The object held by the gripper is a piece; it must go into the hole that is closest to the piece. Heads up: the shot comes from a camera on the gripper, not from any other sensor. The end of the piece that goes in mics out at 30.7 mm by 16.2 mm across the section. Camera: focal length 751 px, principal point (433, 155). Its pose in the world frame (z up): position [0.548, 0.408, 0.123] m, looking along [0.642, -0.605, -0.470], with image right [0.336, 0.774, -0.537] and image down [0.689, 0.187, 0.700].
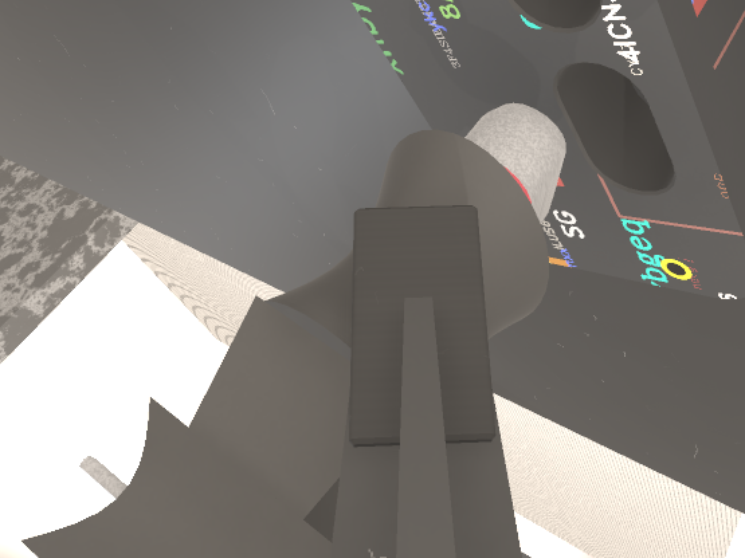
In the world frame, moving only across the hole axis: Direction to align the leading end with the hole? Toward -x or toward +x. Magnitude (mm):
2 mm +x
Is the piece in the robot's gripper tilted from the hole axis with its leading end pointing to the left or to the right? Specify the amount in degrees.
2 degrees right
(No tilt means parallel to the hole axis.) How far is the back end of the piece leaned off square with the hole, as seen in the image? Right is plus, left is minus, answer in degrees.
-2°
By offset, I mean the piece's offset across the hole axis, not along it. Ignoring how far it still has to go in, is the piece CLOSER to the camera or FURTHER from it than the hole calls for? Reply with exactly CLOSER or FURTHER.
FURTHER
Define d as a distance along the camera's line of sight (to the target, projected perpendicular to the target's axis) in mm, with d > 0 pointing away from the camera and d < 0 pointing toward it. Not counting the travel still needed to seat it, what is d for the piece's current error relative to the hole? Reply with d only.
5
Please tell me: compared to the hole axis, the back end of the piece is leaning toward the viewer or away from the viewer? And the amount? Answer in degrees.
0 degrees
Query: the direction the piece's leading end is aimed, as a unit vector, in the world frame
[0.02, 0.03, -1.00]
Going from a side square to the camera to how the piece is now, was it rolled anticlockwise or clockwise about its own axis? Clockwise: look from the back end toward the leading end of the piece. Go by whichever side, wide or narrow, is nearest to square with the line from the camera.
Anticlockwise
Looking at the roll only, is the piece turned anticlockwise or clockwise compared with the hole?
Clockwise
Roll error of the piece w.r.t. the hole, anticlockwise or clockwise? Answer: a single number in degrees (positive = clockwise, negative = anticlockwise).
33
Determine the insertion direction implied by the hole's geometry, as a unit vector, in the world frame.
[0.00, 0.00, -1.00]
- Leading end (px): (526, 153)
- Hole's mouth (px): (614, 132)
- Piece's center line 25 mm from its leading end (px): (450, 255)
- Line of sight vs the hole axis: 53 degrees
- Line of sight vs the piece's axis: 58 degrees
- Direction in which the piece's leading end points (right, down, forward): [0.57, -0.68, 0.47]
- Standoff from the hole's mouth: 11 mm
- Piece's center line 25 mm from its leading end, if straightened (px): (454, 258)
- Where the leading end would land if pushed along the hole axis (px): (554, 113)
